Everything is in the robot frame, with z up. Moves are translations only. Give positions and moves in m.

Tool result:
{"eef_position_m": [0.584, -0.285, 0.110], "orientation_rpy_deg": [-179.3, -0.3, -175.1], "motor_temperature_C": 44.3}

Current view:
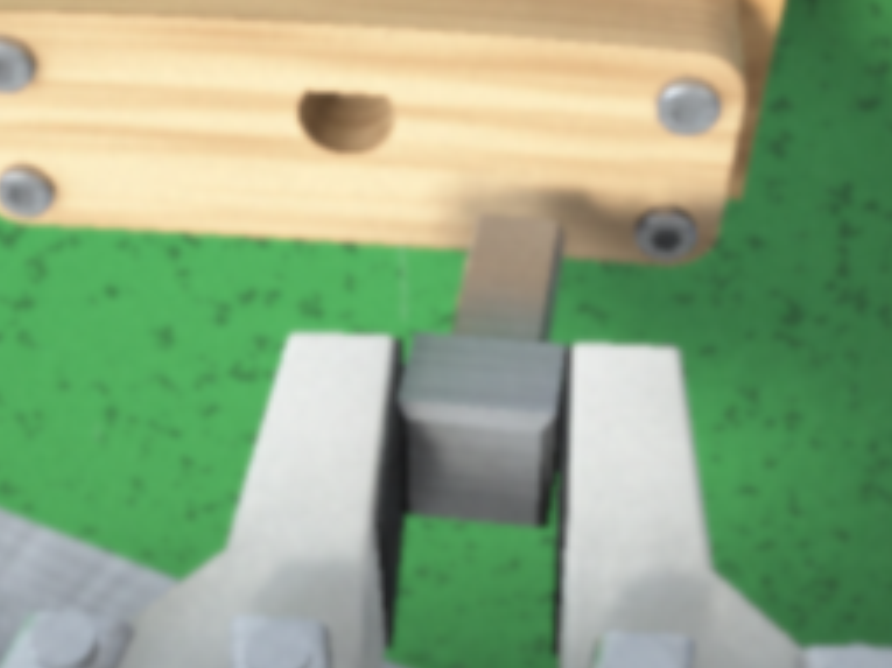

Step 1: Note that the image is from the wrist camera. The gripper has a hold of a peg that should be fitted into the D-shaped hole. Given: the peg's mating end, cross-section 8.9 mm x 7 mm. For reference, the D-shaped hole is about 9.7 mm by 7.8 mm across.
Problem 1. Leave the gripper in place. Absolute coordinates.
[0.584, -0.285, 0.110]
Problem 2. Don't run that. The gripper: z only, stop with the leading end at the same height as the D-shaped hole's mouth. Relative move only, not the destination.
[0.000, 0.000, -0.008]
